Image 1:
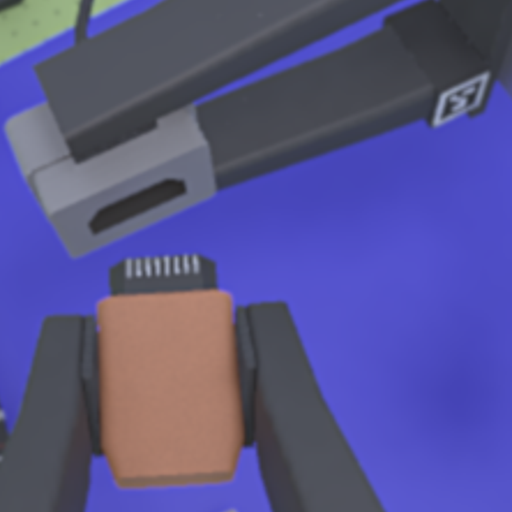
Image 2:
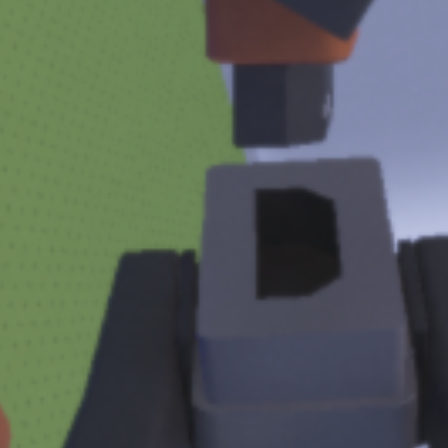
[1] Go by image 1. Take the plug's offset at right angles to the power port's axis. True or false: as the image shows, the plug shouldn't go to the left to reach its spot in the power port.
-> True
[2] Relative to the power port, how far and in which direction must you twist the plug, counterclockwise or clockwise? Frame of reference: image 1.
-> Twist it 6° counterclockwise.
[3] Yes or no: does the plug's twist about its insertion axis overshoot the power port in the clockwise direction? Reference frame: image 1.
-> Yes
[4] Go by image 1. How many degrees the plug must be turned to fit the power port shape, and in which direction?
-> 6° counterclockwise
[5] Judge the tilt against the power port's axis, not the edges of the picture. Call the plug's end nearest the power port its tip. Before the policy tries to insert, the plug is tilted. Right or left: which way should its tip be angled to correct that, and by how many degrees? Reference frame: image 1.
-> Left, 20 degrees
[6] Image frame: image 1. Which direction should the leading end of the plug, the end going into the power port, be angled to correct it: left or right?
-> left
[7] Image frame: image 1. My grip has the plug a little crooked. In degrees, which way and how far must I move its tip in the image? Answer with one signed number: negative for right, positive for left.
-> 20°
